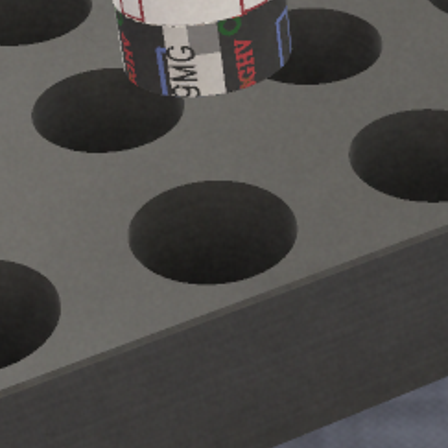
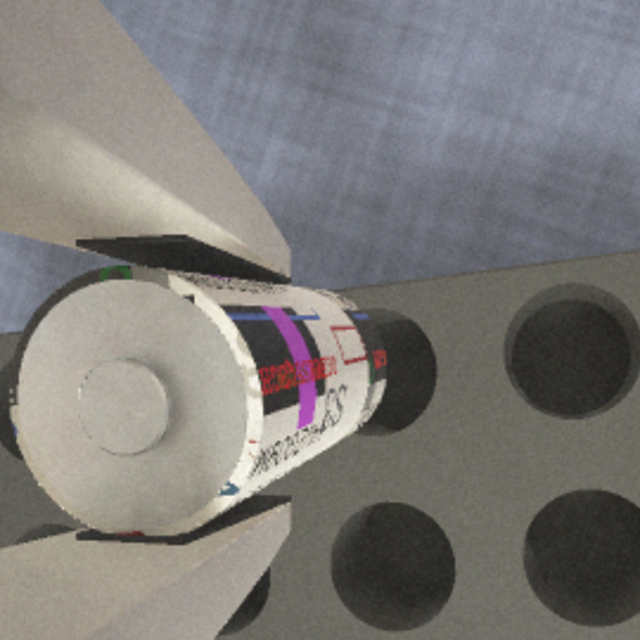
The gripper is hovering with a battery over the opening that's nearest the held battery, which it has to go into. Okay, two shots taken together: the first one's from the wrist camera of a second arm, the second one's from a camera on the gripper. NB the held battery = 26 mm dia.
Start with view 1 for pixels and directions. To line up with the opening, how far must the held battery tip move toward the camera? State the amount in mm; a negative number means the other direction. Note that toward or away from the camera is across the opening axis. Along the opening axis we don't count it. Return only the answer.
0
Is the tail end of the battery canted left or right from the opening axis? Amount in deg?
left, 4°
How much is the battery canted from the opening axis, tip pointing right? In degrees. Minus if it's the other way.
+4
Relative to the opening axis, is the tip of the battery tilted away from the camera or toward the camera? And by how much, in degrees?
toward, 5°
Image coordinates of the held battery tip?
[208, 58]
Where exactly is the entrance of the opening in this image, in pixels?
[212, 230]
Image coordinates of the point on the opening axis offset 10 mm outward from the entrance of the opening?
[209, 181]
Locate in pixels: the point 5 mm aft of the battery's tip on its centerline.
[204, 29]
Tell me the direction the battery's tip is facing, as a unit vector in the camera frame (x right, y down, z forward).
[0.12, 0.86, 0.50]
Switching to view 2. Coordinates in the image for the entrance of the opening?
[373, 372]
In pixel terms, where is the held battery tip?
[312, 367]
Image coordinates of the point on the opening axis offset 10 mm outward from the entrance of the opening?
[360, 370]
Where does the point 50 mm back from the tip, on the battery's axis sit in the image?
[129, 406]
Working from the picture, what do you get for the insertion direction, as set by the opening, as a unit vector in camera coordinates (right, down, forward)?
[0.19, 0.00, 0.98]
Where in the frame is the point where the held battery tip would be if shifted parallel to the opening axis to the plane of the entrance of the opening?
[368, 372]
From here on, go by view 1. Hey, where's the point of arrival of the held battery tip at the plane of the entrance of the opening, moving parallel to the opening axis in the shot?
[218, 228]
